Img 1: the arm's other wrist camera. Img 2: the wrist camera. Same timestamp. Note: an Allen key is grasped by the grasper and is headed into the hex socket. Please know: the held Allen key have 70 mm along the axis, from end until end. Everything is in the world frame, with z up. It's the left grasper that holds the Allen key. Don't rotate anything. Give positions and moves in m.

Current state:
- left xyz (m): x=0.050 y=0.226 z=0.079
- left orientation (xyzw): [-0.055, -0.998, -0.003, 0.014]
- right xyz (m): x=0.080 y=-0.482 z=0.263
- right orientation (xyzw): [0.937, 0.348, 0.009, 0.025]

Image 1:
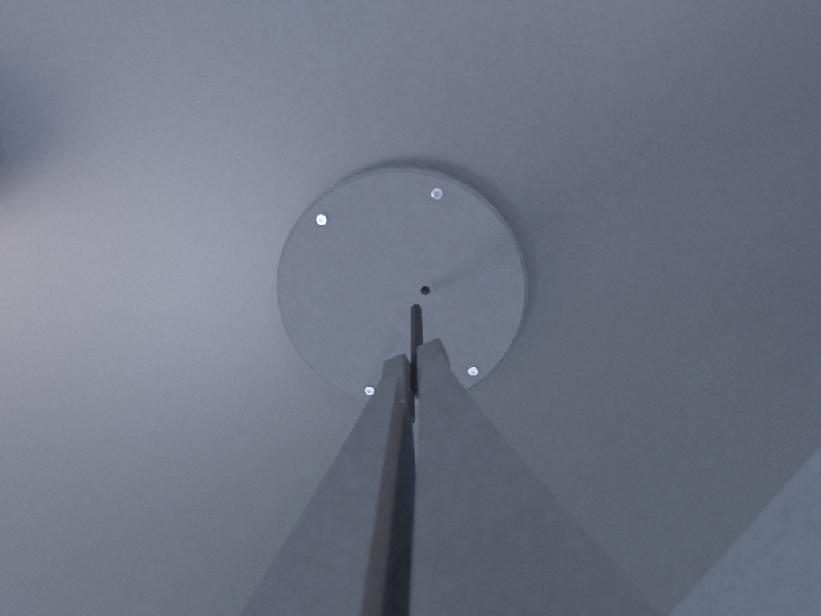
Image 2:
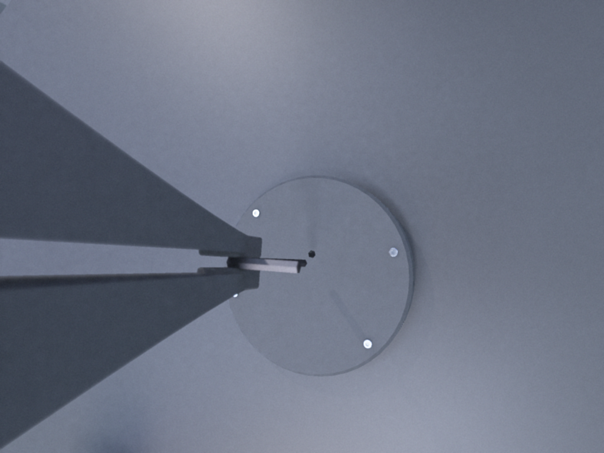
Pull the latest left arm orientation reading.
[-0.055, -0.998, -0.003, 0.014]

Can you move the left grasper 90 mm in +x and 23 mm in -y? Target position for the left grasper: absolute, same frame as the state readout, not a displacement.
x=0.140 y=0.203 z=0.079
